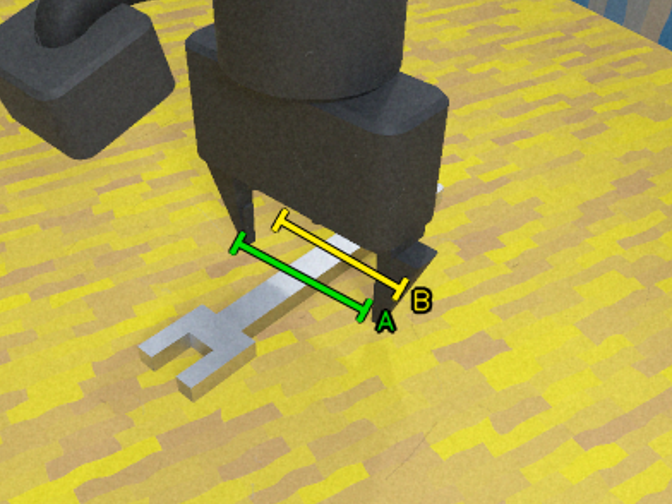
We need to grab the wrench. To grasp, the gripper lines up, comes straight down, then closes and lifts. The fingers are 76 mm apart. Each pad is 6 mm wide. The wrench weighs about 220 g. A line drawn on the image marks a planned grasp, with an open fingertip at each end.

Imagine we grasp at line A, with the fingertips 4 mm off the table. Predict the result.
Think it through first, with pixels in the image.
Open fingertips: (237, 243) and (364, 310)
Way in: clear.
The fingers overlap it by 5 mm from their tips.
Width at the pads: 14 mm
Once gripped, the pads press on it head-on.
Weight: about 220 g
Center of mass: (305, 276), 1 mm horizontally from the middle of where it's gripped
The pads can hold that.
Answer: It's held firmly, and lifts cleanly.
